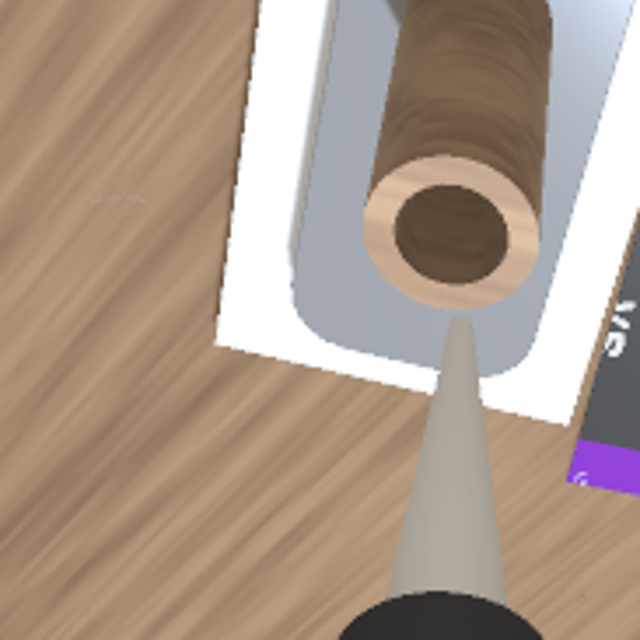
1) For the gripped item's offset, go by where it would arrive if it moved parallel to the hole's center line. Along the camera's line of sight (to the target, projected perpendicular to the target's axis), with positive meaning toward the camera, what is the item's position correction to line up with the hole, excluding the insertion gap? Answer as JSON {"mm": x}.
{"mm": -7.0}

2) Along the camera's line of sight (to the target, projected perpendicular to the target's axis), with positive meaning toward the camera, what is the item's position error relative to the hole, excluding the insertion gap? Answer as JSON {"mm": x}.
{"mm": 7.0}

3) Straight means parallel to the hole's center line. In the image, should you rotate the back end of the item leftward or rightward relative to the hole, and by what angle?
Leftward, 2°

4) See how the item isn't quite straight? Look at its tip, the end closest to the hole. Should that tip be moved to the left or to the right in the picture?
Right

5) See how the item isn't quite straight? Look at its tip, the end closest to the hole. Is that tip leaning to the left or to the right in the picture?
Left

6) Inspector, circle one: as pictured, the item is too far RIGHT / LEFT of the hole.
Right

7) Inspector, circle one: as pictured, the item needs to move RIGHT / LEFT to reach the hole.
Left
